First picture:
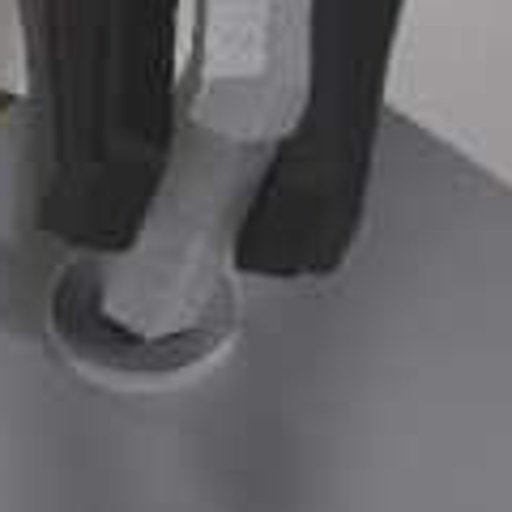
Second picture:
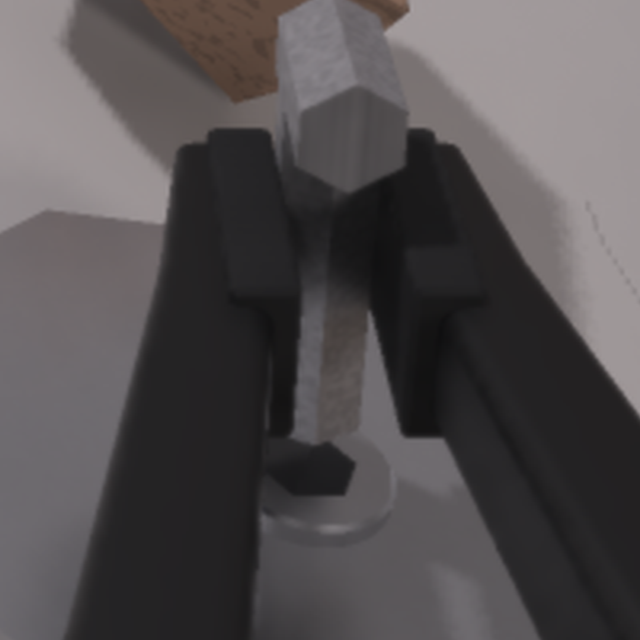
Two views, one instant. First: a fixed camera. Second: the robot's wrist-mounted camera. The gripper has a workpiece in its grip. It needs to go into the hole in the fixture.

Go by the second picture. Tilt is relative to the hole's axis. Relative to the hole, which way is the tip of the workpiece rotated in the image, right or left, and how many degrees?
Right, 12 degrees
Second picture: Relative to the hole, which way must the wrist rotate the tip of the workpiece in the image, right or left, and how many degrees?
Left, 12 degrees
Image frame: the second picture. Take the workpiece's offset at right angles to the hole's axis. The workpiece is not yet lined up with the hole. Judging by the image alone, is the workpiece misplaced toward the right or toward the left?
Toward the left
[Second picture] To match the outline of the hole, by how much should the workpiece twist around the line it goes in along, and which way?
Clockwise, 19°.
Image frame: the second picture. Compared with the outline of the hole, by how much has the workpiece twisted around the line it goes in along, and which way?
Anticlockwise, 19°.
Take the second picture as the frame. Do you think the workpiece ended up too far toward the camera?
No
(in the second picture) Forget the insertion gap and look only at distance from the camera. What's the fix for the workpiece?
Move it toward the camera.
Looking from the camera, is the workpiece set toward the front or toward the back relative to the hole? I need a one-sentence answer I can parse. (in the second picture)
It is set toward the back.
